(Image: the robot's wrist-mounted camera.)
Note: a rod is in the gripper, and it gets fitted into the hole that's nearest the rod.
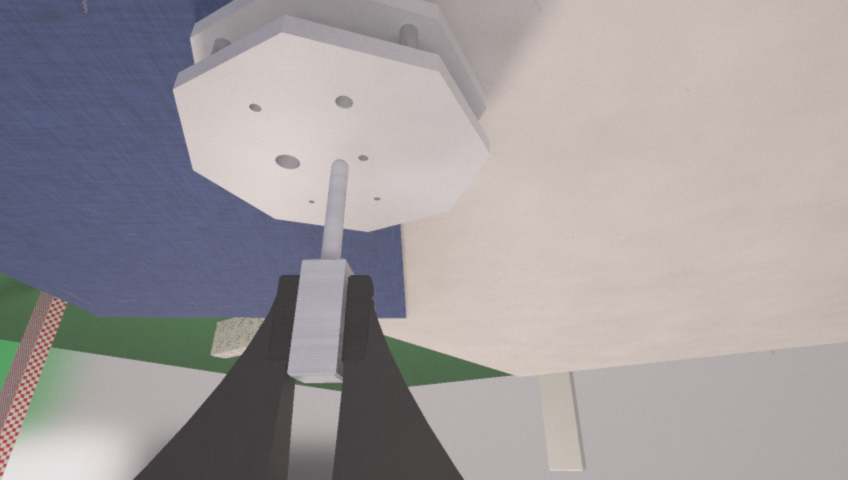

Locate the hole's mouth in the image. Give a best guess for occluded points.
[344, 102]
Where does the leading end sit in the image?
[340, 160]
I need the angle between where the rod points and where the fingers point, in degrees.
0 degrees
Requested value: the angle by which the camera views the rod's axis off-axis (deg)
54 degrees
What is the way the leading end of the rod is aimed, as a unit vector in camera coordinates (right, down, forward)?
[0.00, -0.90, 0.44]
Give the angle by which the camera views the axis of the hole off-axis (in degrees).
47 degrees
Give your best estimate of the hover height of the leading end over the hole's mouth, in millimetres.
17.4 mm
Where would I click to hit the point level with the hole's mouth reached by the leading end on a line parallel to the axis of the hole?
[346, 107]
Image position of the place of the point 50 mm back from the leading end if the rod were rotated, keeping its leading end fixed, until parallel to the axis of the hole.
[319, 364]
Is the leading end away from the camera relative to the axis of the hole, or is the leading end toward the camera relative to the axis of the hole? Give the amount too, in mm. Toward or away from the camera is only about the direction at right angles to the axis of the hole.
Away, 1.9 mm
